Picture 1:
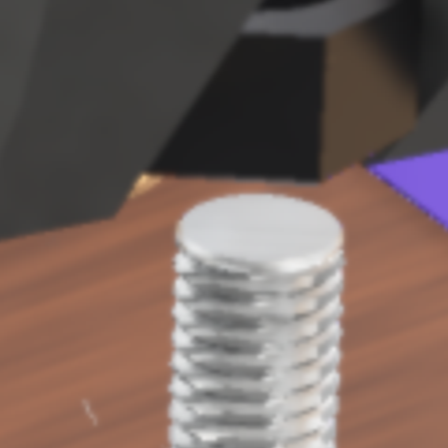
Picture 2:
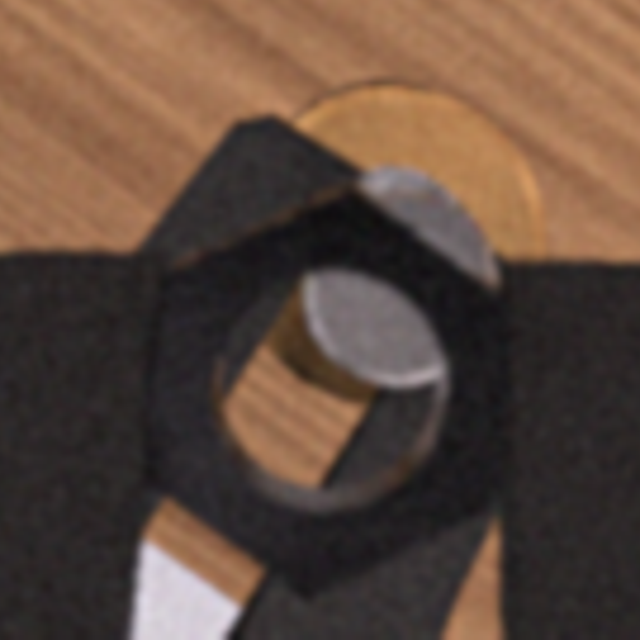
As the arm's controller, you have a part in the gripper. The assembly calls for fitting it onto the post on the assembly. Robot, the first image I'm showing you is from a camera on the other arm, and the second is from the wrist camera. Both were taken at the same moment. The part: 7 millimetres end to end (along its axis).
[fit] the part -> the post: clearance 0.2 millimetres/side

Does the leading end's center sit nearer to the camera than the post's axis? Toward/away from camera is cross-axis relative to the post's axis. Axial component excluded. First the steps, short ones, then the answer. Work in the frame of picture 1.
Leading end at (244, 124), post at (260, 226)
Gap along the axis ≈ 6.7 mm
Pushed straight on, it lands at (240, 263)
Its miss has a component of 37.0 px nearer to the camera
Scale that way ≈ 9.54 px/mm
Offset = 37.0 / 9.54 = 3.9 mm
So: Yes
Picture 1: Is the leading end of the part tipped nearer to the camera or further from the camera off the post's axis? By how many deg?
0°
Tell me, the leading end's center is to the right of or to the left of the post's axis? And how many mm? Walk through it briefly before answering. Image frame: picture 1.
Leading end at (244, 124), post at (260, 226)
Gap along the axis ≈ 6.7 mm
Pushed straight on, it lands at (240, 263)
Its miss has a component of 19.3 px to the left
Scale that way ≈ 22.27 px/mm
Offset = 19.3 / 22.27 = 0.9 mm
So: 0.9 mm left
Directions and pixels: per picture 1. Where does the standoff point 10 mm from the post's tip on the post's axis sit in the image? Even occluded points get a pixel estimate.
(268, 22)
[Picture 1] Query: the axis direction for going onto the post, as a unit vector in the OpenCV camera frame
[-0.07, 0.92, 0.38]
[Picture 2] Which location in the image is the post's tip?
(401, 287)
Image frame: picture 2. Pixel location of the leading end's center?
(331, 374)
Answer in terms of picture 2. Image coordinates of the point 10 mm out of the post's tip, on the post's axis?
(405, 303)
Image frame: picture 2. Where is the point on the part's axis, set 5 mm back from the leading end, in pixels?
(330, 386)
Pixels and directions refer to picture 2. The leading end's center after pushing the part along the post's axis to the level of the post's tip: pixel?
(331, 360)
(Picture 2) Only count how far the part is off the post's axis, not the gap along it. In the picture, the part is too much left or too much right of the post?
Too much left
